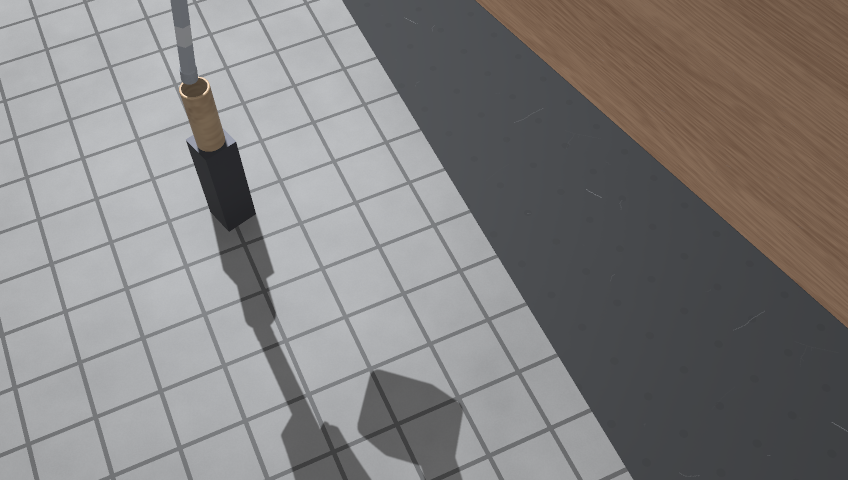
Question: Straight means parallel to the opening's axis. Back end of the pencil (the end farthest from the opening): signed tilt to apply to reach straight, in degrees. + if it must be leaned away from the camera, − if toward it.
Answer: 2.8°

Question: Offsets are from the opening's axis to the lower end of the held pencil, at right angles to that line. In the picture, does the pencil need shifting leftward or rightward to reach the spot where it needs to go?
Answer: It needs shifting rightward.

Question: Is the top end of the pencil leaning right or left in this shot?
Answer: Right.
